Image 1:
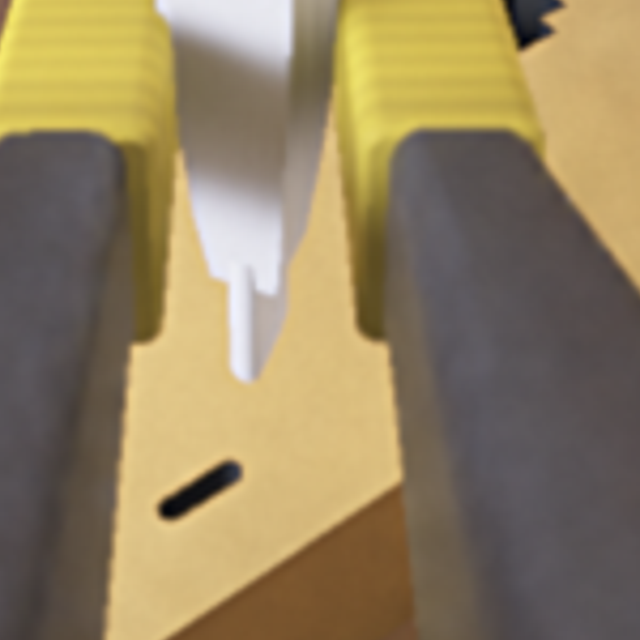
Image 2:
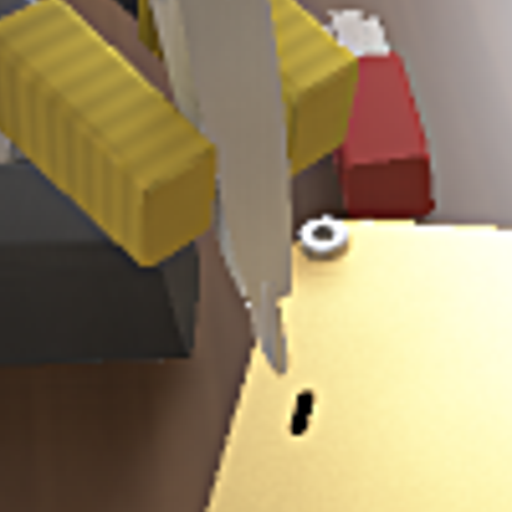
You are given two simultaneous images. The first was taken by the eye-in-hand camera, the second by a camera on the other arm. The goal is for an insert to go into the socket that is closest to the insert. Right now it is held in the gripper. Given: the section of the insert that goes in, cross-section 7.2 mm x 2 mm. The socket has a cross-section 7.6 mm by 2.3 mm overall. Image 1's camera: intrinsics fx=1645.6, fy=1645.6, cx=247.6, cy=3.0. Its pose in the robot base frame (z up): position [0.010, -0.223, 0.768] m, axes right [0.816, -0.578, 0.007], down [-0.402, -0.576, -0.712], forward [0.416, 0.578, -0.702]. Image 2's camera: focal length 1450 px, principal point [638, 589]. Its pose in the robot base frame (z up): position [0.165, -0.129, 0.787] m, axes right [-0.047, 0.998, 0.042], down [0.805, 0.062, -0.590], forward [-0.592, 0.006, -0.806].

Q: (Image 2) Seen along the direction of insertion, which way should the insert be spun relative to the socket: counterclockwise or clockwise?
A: It should be spun clockwise.
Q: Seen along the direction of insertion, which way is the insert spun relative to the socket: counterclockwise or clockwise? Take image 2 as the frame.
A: It's spun counterclockwise.
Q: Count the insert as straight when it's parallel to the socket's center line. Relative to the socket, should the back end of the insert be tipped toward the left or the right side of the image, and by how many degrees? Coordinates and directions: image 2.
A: Toward the left side, 2 degrees
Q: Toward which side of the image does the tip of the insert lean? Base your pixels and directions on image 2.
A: Left
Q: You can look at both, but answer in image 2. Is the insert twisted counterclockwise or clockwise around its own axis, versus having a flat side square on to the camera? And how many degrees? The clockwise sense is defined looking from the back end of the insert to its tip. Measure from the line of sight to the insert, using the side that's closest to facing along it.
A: Unclear from this view: probably between 8° counterclockwise and 37° counterclockwise. A closer look or another angle would help.
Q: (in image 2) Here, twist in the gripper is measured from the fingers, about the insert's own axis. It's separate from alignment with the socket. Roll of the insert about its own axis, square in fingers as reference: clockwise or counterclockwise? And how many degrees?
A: clockwise, 22°
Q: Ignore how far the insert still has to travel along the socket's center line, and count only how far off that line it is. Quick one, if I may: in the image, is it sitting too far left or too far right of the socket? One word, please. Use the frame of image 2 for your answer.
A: left
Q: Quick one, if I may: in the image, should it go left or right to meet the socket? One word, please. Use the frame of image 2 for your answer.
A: right
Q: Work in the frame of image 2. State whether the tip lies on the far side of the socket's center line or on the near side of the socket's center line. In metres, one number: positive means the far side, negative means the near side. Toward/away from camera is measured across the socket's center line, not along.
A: -0.0050
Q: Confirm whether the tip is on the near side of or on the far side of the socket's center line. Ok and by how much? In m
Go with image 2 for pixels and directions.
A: near side, 0.0050 m
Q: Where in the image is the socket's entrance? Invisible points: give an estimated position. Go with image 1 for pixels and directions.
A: [200, 490]
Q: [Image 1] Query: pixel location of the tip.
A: [260, 349]
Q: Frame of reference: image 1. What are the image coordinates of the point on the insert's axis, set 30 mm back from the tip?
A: [258, 47]
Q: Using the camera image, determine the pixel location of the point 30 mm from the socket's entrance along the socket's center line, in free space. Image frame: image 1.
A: [194, 249]
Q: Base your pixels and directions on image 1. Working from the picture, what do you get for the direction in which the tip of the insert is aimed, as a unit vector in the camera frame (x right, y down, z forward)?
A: [0.01, 0.73, 0.68]
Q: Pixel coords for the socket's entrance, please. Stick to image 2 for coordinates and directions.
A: [302, 412]
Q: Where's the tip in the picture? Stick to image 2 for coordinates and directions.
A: [273, 358]
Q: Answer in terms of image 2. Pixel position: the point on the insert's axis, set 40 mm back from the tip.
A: [217, 43]
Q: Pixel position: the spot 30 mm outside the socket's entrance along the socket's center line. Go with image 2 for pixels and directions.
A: [261, 218]
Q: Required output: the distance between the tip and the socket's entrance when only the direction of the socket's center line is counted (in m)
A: 0.0144 m
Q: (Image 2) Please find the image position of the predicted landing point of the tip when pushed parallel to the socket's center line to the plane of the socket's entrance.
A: [293, 444]
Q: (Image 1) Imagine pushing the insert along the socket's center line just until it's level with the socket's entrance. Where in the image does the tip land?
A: [258, 455]
